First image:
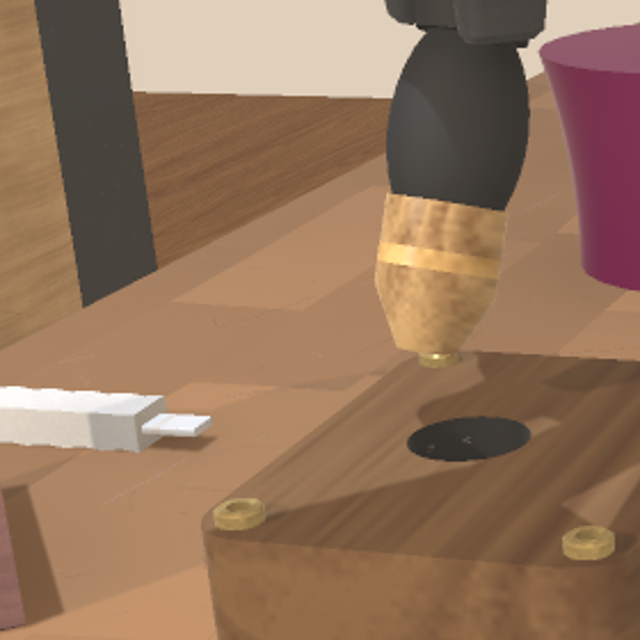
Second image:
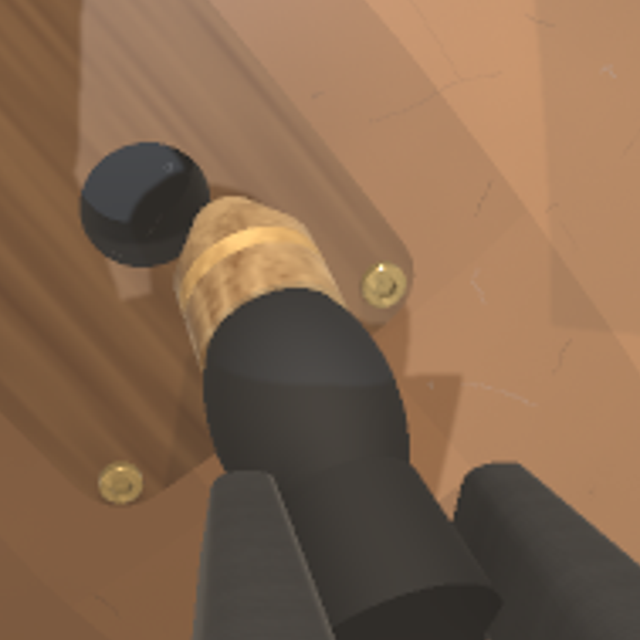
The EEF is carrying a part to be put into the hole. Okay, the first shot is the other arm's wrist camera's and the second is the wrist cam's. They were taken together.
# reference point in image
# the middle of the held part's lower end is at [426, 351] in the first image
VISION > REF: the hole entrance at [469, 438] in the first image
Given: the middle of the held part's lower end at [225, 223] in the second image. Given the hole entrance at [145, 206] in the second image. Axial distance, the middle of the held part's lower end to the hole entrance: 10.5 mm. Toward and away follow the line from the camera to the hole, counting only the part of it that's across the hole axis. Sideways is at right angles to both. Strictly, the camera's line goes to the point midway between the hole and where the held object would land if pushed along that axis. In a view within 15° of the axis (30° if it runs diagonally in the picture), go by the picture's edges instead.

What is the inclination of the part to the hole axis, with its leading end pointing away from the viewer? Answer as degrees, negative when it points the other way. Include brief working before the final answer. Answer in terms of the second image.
If it were straight, the part would be seen about 22° from end-on
It's seen about 42° from end-on
Its rear end leans 42 - 22 = 20° away from the viewer, so its leading end points toward the viewer
Answer: -20
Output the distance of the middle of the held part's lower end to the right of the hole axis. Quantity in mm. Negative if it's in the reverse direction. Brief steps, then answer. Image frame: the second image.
Leading end at [225, 223], hole at [145, 206]
Gap along the axis ≈ 10.5 mm
Pushed straight in, it lands at [212, 195]
Its miss has a component of 66.2 px to the right
Scale that way ≈ 7.9 px/mm
Offset = 66.2 / 7.9 = 8.4 mm
Answer: 8.4
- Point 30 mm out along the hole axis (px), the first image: [451, 223]
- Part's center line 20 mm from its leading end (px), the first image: [447, 206]
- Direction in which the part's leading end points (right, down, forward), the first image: [-0.16, 0.99, 0.06]
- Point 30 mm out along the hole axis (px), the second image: [172, 301]
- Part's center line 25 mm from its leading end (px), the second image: [288, 373]
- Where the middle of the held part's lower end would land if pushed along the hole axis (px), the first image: [433, 422]
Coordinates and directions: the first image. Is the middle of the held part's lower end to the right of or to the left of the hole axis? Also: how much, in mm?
Left, 4.7 mm
